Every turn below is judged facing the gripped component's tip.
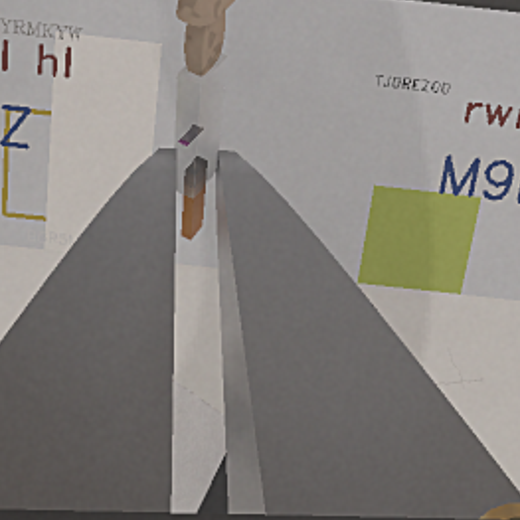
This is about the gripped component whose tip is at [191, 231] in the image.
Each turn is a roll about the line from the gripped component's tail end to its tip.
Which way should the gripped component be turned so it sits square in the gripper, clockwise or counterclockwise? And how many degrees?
30.0° clockwise
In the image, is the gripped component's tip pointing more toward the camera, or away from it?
away
